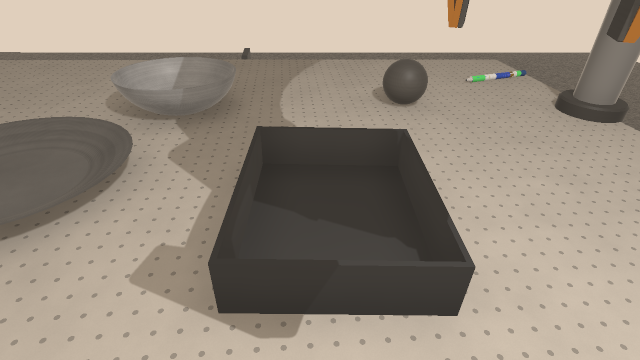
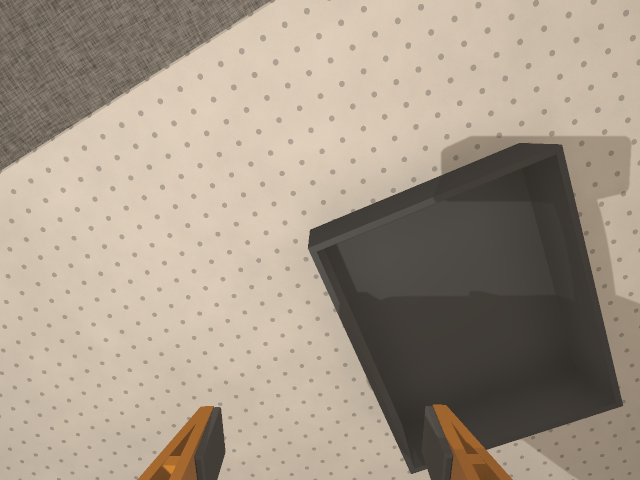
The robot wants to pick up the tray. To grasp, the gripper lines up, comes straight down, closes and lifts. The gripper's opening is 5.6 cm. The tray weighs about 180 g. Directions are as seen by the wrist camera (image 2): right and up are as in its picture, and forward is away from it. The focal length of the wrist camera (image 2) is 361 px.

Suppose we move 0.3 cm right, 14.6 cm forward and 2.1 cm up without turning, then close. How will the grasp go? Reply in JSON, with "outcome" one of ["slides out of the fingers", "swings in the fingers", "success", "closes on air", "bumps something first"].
{"outcome": "success"}

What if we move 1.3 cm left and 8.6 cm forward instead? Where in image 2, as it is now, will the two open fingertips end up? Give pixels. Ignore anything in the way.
[243, 342] and [351, 341]

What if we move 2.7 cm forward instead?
[244, 389] and [401, 388]
